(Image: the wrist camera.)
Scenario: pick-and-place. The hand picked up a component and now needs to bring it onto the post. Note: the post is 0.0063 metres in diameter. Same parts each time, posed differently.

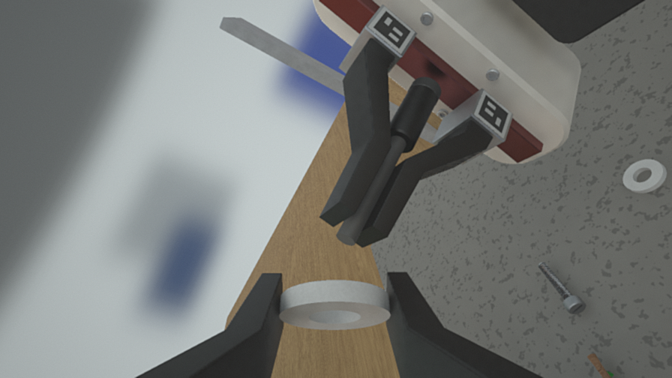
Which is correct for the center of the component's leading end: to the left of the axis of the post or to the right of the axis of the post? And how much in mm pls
Right, 5 mm

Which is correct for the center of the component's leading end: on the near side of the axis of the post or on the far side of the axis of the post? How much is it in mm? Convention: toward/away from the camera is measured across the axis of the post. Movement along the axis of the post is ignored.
0 mm
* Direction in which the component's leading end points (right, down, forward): [-0.01, -0.83, 0.55]

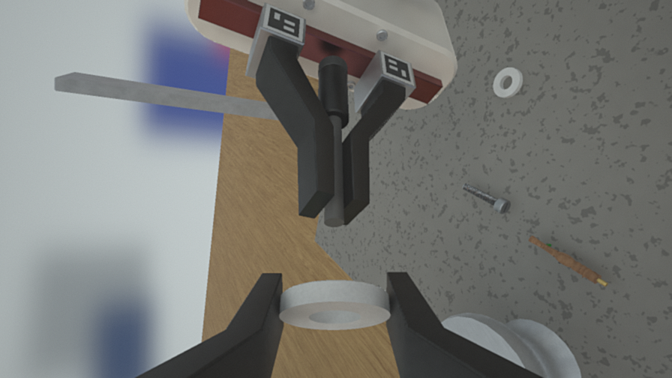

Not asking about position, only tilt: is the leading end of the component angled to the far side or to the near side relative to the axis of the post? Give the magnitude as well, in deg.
0°

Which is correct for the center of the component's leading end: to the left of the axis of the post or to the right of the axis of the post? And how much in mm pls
0 mm

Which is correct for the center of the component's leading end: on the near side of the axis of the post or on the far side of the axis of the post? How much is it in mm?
0 mm
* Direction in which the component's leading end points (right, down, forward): [-0.01, -0.83, 0.55]

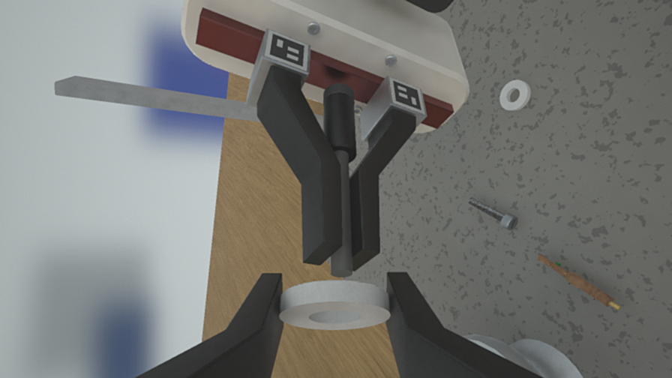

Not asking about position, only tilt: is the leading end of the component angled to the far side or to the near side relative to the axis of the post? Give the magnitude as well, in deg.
0°

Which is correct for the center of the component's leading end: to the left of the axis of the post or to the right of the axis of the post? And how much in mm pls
Left, 2 mm
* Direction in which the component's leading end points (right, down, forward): [-0.01, -0.83, 0.55]

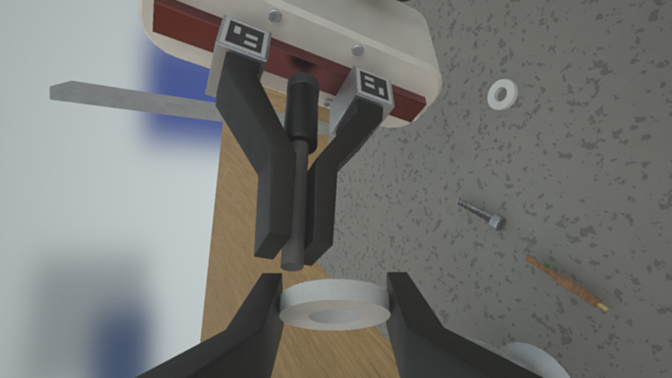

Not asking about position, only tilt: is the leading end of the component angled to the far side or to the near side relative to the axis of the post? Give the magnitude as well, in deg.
0°

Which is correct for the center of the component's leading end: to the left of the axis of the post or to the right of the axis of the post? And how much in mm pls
Right, 12 mm

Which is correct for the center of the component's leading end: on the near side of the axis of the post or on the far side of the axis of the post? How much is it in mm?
Far side, 6 mm
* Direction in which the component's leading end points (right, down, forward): [-0.01, -0.82, 0.57]

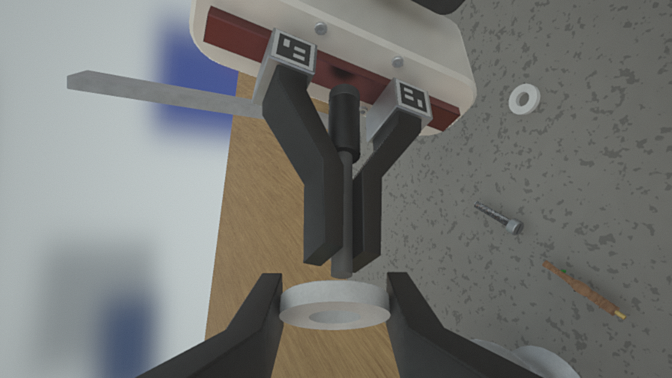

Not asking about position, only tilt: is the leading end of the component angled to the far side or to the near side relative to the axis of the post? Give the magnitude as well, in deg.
0°

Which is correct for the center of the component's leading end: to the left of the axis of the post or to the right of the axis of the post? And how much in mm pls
Left, 2 mm

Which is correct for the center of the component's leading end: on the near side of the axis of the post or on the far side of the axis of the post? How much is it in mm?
0 mm
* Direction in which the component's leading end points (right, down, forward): [-0.01, -0.83, 0.55]

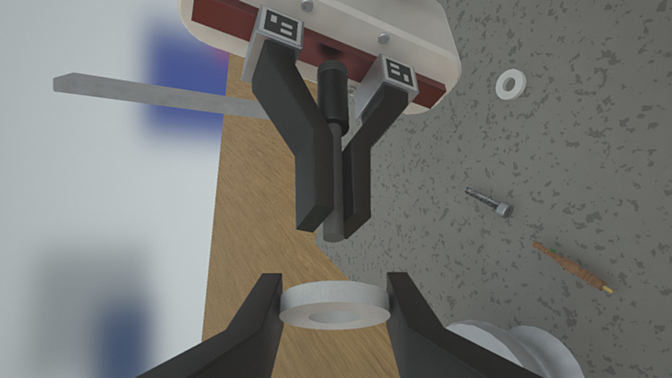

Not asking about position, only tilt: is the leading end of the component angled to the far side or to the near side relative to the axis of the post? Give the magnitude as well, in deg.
0°

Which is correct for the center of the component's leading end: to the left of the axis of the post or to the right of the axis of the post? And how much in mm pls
0 mm

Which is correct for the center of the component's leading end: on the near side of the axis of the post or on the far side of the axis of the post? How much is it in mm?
Far side, 3 mm
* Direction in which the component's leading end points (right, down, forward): [-0.01, -0.84, 0.55]

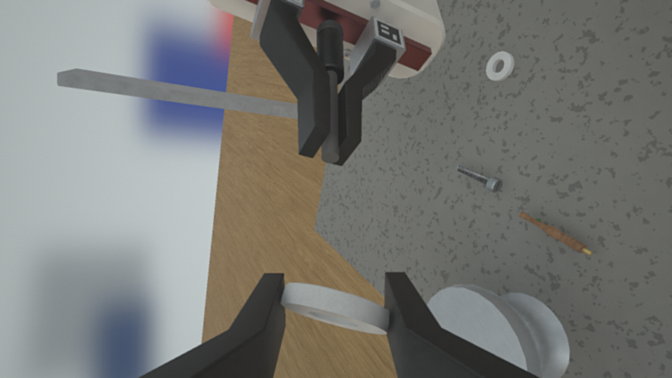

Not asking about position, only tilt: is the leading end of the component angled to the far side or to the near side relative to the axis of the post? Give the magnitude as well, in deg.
Near side, 8°

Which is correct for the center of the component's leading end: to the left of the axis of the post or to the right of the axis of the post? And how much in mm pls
Right, 2 mm

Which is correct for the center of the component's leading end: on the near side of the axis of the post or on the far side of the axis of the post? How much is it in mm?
0 mm
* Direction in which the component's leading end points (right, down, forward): [0.25, -0.87, 0.42]
